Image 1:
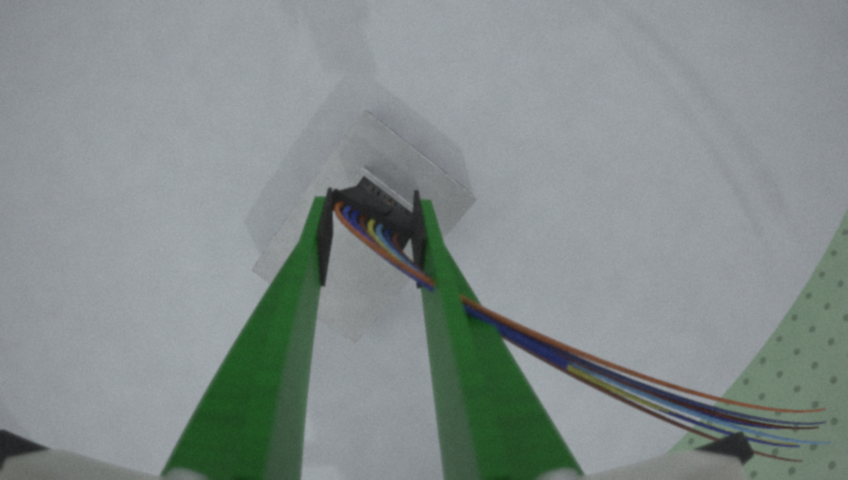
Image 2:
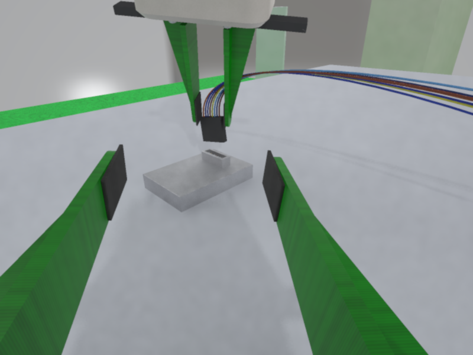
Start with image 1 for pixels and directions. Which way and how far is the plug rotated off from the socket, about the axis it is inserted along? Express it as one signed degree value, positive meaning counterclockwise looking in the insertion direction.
+10.0°
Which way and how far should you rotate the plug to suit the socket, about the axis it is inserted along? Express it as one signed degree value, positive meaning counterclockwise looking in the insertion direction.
-10.0°
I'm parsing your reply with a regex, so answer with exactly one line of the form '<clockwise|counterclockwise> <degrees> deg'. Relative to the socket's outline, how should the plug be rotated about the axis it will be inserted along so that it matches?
clockwise 10.0 deg
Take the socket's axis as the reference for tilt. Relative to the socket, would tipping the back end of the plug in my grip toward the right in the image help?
Yes
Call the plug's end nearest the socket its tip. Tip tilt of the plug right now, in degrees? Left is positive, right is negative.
-6.9°
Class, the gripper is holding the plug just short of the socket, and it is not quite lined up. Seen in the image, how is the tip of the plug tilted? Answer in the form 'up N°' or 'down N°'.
down 5.6°
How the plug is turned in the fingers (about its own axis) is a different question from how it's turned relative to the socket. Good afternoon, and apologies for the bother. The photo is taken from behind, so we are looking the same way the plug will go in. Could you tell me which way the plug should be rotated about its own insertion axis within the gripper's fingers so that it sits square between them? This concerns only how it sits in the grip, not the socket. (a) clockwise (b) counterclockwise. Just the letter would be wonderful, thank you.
b
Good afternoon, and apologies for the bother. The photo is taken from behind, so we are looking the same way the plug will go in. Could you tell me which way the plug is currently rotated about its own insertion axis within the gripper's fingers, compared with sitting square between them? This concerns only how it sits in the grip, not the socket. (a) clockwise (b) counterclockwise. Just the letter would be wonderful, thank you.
a
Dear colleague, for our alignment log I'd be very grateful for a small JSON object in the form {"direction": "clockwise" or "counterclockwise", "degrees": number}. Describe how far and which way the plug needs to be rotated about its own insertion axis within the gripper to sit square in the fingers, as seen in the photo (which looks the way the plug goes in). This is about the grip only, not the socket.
{"direction": "counterclockwise", "degrees": 26.0}
